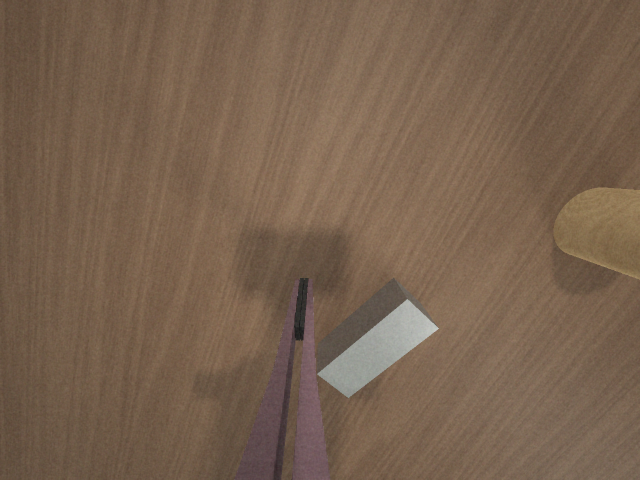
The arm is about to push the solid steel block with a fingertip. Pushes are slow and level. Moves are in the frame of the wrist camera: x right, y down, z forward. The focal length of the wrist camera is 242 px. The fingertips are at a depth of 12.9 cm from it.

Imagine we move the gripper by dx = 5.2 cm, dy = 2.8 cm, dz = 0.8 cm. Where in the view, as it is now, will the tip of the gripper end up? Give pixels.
(396, 330)

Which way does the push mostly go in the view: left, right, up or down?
right

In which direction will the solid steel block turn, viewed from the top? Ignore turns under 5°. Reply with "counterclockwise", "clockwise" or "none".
clockwise

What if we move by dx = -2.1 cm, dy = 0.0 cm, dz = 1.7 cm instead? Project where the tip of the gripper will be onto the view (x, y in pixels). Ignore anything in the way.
(271, 279)
